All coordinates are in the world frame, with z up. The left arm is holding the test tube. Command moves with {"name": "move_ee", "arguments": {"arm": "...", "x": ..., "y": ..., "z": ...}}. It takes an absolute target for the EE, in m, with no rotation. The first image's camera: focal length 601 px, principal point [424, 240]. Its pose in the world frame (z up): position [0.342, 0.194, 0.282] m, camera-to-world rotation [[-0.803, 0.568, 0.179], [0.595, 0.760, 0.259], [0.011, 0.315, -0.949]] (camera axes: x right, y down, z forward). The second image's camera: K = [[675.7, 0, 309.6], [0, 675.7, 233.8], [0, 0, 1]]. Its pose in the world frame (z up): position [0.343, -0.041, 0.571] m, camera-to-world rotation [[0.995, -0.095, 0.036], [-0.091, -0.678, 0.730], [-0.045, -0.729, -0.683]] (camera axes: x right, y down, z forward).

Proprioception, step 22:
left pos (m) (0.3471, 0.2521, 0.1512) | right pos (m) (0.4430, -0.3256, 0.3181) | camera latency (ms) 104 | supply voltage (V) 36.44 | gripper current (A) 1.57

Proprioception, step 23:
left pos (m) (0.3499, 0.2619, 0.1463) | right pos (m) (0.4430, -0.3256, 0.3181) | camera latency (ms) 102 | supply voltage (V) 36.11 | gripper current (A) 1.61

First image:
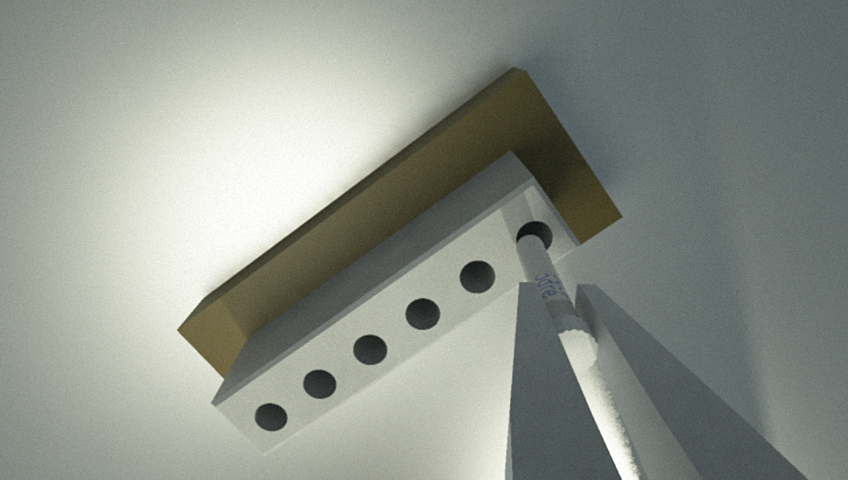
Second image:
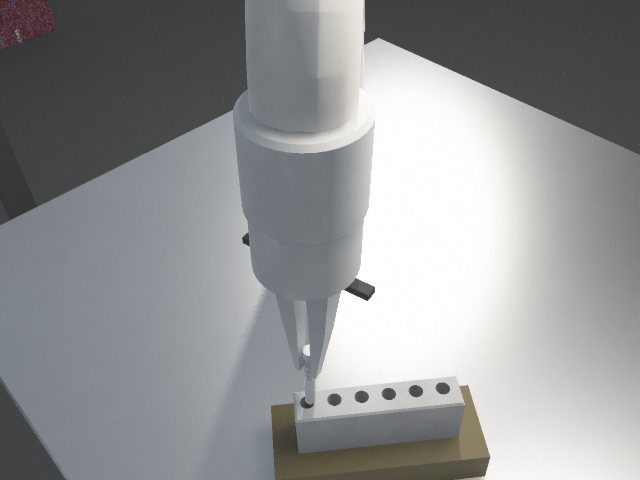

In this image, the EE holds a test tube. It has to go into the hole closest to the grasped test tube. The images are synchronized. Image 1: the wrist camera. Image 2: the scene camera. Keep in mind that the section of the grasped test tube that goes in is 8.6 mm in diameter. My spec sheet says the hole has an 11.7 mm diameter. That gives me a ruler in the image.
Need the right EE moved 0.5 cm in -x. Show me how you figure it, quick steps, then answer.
Now at (0.4430, -0.3256, 0.3181)
Move by (-0.0050, 0.0000, 0.0000)
x: 0.4430 - 0.0050 = 0.4380
y: -0.3256 + 0.0000 = -0.3256
z: 0.3181 + 0.0000 = 0.3181
Final answer: {"name": "move_ee", "arguments": {"arm": "right", "x": 0.4380, "y": -0.3256, "z": 0.3181}}
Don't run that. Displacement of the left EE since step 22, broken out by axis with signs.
(0.0028, 0.0098, -0.0049)
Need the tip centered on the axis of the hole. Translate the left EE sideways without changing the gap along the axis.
{"name": "move_ee", "arguments": {"arm": "left", "x": 0.3471, "y": 0.2611, "z": 0.1463}}
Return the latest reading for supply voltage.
36.11 V
